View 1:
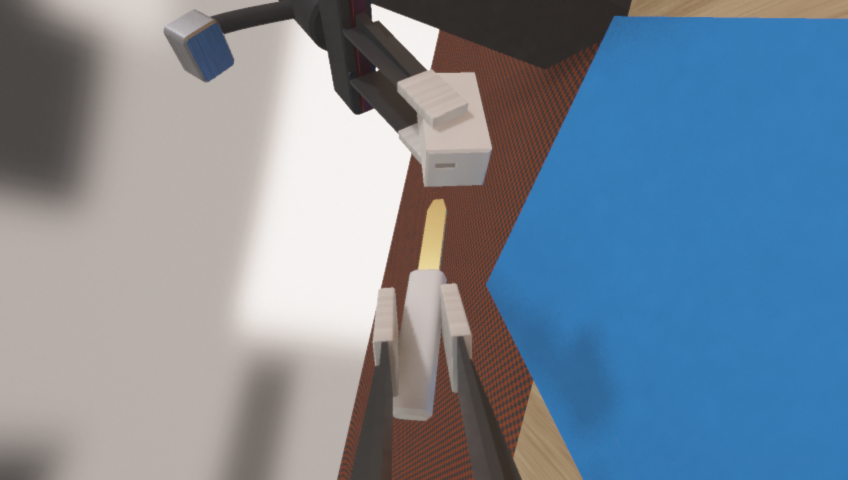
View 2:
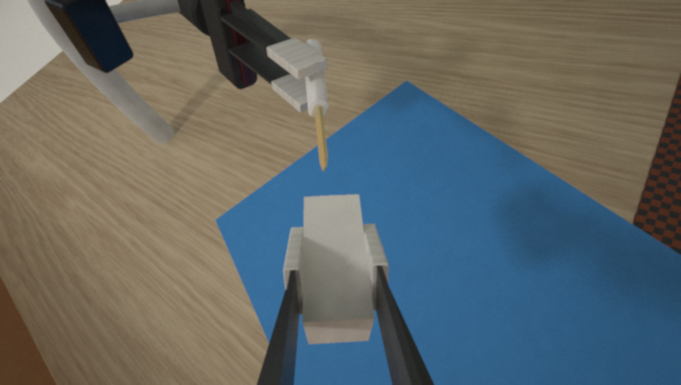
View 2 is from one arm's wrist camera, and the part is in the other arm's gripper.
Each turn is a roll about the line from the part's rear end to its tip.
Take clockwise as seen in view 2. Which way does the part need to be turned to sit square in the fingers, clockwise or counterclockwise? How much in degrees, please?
Counterclockwise, 15 degrees

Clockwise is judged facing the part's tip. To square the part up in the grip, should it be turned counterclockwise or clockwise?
Counterclockwise

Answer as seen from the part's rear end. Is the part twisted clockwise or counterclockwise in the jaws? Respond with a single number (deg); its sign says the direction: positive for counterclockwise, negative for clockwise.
15

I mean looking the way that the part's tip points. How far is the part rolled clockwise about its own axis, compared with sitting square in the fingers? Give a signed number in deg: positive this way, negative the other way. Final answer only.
-15
